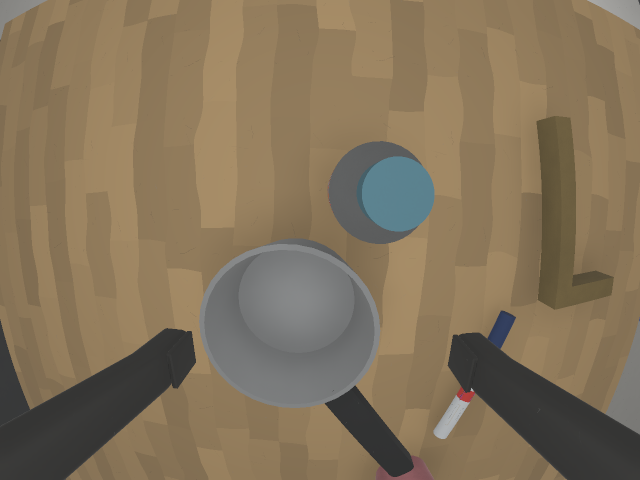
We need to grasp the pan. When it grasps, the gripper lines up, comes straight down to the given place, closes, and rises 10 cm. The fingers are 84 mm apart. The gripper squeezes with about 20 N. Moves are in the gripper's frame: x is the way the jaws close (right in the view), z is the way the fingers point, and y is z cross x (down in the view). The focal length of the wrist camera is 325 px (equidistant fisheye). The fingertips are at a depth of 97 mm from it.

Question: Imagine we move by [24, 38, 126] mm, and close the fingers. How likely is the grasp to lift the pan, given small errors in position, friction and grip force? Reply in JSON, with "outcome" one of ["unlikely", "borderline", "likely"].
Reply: {"outcome": "likely"}

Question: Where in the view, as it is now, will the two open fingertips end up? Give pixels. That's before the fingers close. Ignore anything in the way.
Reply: [297, 314] and [412, 314]
